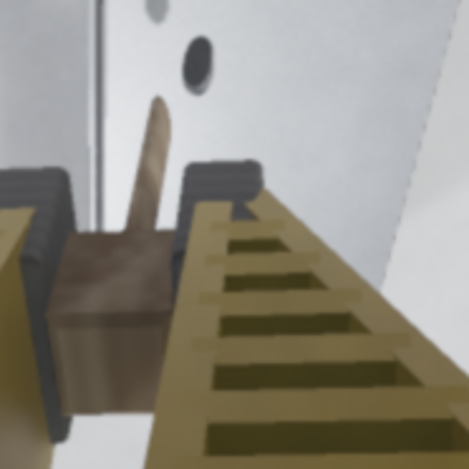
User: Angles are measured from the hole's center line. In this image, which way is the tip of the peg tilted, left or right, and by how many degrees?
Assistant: Right, 8 degrees
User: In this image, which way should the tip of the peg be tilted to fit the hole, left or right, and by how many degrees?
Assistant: Left, 8 degrees
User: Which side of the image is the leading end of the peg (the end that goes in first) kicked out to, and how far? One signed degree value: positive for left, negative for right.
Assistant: -8°
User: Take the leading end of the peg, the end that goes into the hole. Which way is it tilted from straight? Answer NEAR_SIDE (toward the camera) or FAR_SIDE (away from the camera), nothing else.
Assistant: FAR_SIDE
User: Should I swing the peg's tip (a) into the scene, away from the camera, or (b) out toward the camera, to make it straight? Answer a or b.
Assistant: b
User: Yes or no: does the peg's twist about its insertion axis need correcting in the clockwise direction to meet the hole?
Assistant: Yes
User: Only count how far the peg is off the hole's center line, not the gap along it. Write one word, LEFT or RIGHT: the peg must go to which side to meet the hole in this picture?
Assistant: RIGHT
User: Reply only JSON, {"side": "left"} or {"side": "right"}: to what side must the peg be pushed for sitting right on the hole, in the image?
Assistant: {"side": "right"}
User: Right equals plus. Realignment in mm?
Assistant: 6.3 mm
